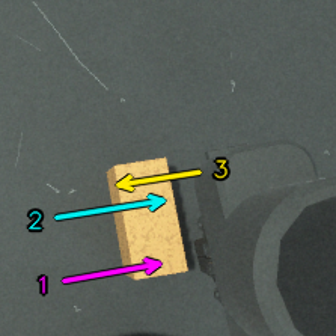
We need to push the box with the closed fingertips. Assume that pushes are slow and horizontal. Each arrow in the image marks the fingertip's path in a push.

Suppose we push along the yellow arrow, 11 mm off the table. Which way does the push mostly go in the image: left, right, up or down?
left

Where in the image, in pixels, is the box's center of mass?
(144, 218)

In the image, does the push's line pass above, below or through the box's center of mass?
Above it

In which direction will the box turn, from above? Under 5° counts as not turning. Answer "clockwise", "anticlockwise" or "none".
anticlockwise
